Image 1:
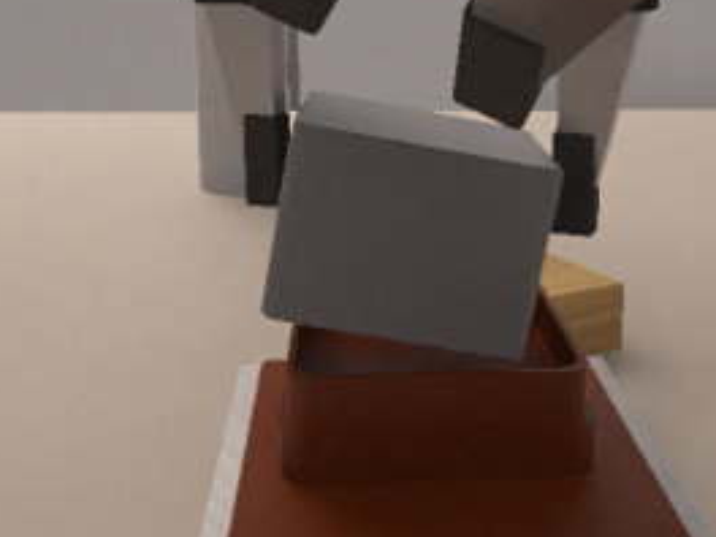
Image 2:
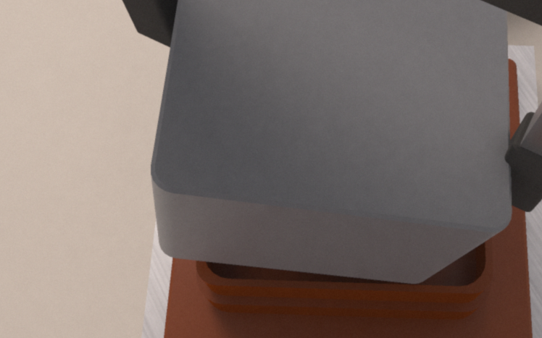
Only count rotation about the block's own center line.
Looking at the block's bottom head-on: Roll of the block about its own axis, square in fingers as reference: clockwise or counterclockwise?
clockwise
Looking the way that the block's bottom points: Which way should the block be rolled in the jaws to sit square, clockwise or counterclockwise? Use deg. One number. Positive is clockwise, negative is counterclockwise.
23
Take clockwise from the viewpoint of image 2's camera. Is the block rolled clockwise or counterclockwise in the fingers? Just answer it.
counterclockwise
